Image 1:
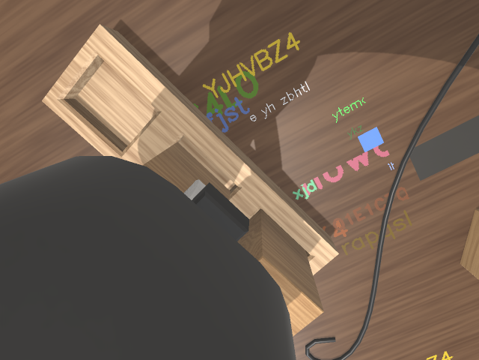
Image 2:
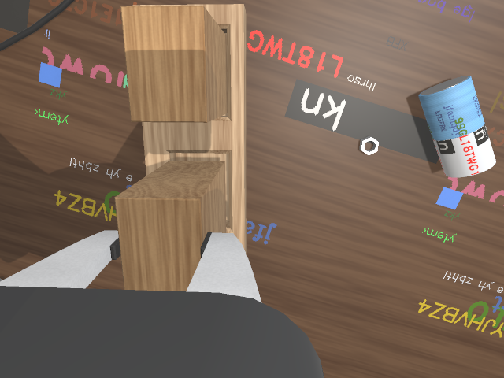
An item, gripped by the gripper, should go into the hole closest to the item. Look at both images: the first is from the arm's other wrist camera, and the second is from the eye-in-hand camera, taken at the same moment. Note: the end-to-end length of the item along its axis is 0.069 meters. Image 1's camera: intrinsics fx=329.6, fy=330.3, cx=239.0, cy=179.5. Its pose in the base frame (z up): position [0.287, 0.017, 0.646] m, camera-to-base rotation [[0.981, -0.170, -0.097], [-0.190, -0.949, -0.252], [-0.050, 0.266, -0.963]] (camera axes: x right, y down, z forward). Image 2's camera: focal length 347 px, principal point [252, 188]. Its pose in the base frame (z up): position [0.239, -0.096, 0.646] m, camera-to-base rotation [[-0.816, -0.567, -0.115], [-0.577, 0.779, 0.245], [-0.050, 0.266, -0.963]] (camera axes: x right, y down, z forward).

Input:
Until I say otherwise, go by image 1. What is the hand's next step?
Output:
Move the item 1 mm right. Then slide it straight in.
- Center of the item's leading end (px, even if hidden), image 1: [187, 185]
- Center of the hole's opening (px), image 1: [191, 181]
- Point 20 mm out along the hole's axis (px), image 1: [185, 191]
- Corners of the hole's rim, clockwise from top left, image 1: [182, 135], [237, 187], [200, 223], [146, 175]
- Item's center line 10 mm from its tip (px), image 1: [183, 190]
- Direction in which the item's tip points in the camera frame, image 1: [0.05, -0.27, 0.96]
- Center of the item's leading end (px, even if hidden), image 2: [198, 197]
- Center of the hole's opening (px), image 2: [199, 192]
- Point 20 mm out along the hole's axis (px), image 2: [192, 202]
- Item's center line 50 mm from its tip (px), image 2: [174, 232]
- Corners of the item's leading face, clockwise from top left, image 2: [170, 161], [224, 162], [225, 232], [174, 231]
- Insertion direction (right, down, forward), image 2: [0.05, -0.27, 0.96]
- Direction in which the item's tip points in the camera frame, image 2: [0.05, -0.27, 0.96]
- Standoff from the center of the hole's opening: 8 mm
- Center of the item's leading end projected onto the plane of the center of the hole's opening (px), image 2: [201, 193]
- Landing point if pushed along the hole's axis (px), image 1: [189, 181]
